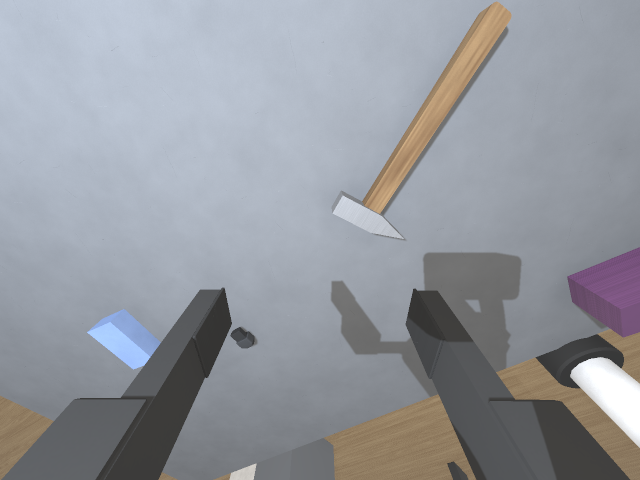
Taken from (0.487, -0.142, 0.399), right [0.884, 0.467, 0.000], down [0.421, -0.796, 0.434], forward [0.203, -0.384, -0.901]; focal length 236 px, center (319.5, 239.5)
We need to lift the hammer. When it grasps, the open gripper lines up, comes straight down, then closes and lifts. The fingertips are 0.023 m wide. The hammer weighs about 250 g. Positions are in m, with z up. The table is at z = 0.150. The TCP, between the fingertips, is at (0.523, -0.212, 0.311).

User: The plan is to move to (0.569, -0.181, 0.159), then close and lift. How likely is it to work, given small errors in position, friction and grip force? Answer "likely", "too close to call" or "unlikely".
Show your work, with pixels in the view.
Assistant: Open fingertips: (330, 203) and (413, 203)
Their height above the table: 0.009 m
Way in: clear.
The fingers overlap it by 0.012 m from their tips.
Width at the pads: 0.059 m
Once gripped, the pads press on it about 10° from head-on.
Weight: about 250 g
Center of mass: (370, 205), 0.011 m horizontally from the middle of where it's gripped
The pads can hold that.
Answer: likely
